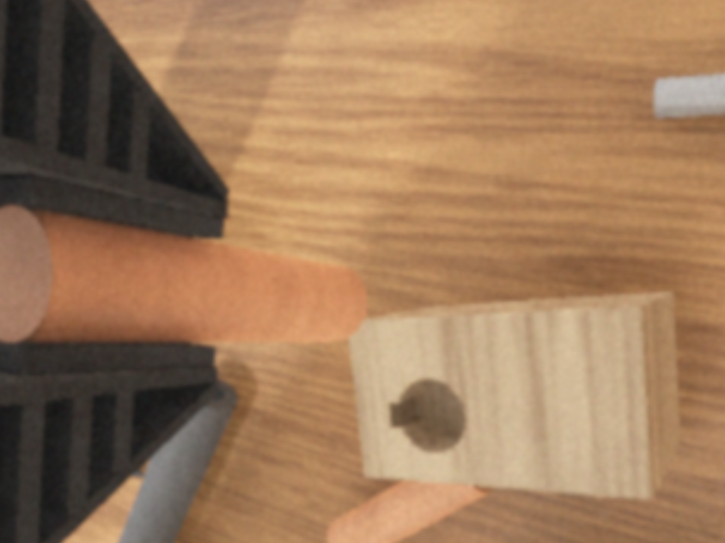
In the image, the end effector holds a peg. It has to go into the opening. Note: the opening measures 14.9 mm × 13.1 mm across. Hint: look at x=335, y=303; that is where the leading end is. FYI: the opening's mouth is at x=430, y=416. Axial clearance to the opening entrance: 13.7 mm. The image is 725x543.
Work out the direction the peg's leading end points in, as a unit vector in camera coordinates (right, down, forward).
[0.40, -0.01, 0.92]
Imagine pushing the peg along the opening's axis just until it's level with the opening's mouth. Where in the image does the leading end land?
x=387, y=296
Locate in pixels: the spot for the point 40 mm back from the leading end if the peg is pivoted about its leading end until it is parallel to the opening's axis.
x=49, y=340
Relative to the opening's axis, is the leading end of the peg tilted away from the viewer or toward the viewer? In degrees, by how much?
Away, 4°
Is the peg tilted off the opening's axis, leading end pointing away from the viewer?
Yes
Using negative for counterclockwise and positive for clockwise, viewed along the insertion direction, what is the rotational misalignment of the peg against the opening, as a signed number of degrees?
+7°
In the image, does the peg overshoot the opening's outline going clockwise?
Yes.
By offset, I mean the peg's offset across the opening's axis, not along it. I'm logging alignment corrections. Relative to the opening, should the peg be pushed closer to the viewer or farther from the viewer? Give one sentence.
It should be pushed closer to the viewer.
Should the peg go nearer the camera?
Yes
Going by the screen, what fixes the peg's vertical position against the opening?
Bring it lower
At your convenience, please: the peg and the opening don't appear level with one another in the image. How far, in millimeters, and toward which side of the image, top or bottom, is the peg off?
Toward the top, 21.7 mm
